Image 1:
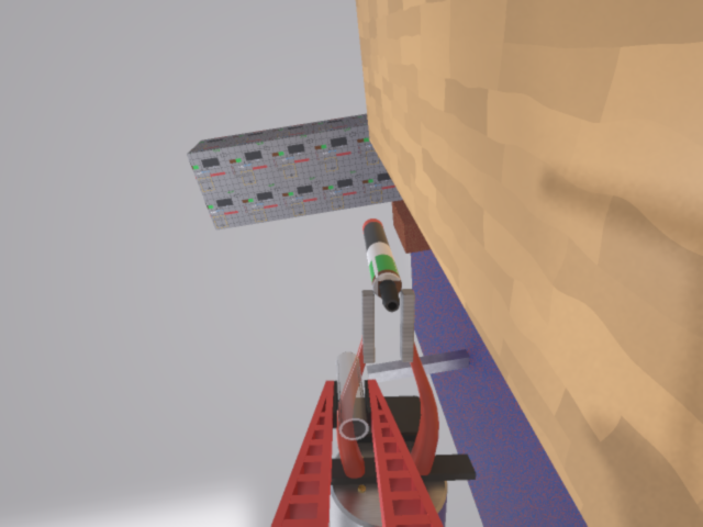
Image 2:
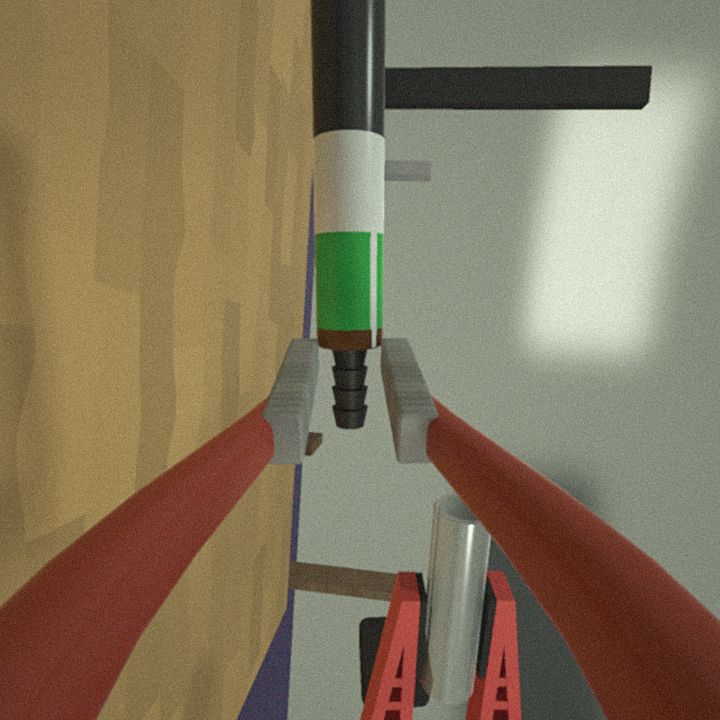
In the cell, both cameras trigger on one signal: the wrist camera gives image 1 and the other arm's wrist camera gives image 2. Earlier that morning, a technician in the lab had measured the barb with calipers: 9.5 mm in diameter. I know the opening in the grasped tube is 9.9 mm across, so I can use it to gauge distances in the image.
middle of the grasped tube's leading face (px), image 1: (347, 361)
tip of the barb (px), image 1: (392, 306)
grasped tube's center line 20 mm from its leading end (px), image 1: (350, 388)
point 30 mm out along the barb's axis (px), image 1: (401, 341)
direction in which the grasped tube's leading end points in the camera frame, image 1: [-0.07, -0.40, 0.92]
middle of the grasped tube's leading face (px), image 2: (463, 507)
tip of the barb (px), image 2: (350, 424)
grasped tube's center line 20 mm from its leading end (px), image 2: (454, 591)
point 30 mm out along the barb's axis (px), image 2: (350, 528)
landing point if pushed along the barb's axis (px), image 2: (465, 466)
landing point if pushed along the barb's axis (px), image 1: (347, 349)
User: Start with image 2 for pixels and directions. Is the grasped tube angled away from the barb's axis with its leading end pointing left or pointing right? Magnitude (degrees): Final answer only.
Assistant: 3° right
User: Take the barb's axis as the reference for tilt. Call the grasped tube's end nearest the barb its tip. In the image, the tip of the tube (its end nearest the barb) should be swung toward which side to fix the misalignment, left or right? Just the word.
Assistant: left
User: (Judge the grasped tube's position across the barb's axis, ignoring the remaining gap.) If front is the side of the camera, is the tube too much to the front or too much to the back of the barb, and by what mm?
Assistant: Too much to the front, 23.8 mm.
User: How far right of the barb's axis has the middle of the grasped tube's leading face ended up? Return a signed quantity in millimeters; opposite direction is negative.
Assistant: +26.7
